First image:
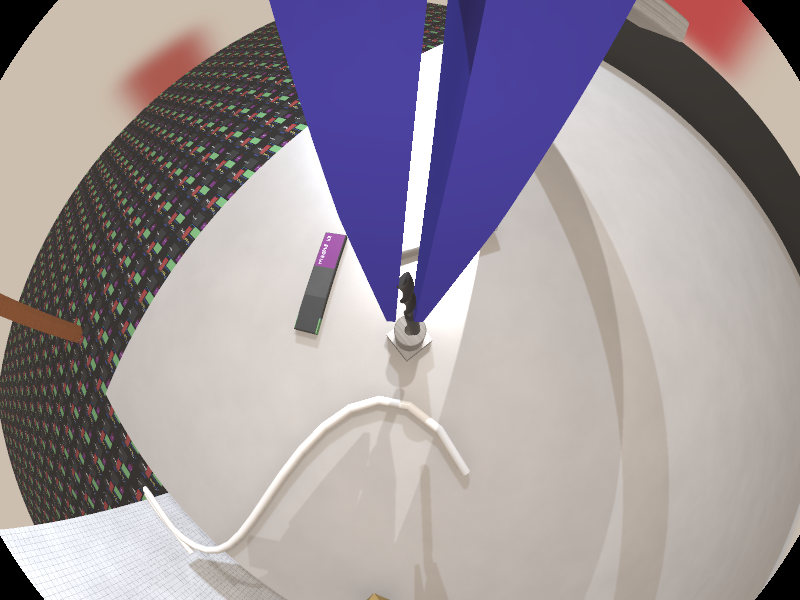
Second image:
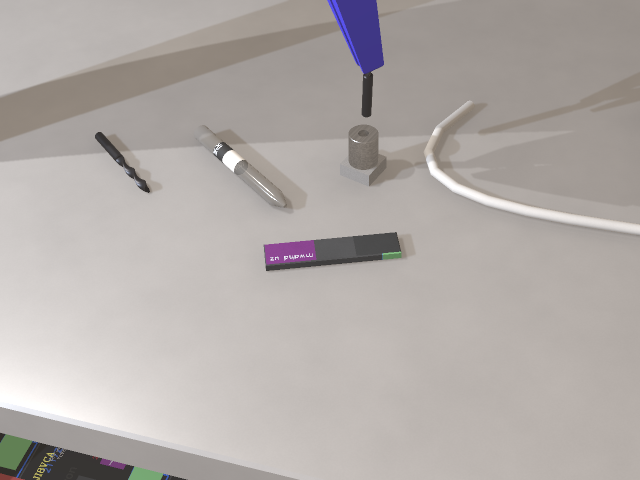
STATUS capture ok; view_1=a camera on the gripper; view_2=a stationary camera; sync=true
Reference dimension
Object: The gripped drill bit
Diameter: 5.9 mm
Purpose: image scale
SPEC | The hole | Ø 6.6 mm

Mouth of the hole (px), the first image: (410, 330)
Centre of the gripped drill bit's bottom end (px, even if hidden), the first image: (414, 329)
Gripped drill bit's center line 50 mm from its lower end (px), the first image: (407, 299)
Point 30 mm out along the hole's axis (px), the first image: (411, 316)
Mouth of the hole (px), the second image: (363, 133)
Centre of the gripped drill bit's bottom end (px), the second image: (366, 114)
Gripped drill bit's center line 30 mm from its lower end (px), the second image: (368, 75)
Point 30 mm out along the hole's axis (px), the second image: (363, 92)
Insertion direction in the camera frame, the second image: [0.03, 0.71, 0.70]
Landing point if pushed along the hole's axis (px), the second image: (366, 130)
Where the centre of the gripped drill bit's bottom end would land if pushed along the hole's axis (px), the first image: (413, 334)
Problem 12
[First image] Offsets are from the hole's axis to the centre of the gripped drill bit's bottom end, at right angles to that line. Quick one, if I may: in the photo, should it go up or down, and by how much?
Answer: Up, 2.6 mm
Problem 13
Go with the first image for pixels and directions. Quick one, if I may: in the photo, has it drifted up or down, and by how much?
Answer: Down, 2.6 mm
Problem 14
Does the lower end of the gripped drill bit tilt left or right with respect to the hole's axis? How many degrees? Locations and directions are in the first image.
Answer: Right, 5°
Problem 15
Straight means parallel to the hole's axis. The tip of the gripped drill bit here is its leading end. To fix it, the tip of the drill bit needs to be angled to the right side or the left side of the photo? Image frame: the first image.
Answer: It needs to be angled to the left side.
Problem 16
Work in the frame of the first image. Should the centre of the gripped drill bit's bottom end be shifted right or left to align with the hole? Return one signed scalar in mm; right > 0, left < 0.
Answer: -2.0
